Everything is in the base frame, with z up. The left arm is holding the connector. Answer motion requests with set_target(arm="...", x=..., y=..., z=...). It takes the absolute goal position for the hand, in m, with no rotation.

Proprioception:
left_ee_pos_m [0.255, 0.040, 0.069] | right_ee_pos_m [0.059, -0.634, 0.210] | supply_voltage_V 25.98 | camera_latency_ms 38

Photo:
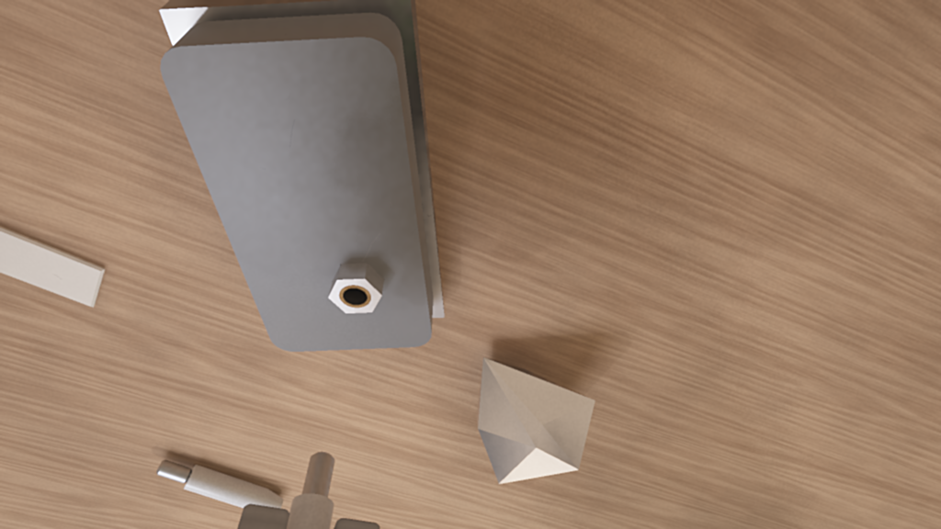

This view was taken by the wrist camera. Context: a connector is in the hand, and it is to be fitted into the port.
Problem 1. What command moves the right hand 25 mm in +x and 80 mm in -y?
set_target(arm="right", x=0.084, y=-0.714, z=0.210)
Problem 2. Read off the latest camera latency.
38 ms
